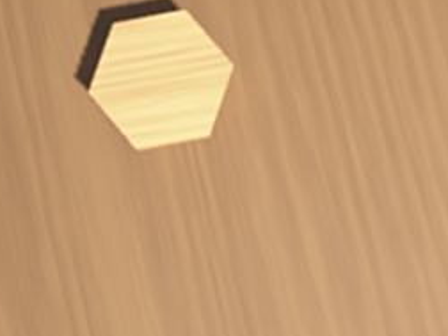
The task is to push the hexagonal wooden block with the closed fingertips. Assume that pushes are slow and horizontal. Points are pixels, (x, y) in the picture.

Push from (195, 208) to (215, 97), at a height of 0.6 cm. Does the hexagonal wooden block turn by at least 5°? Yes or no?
Yes
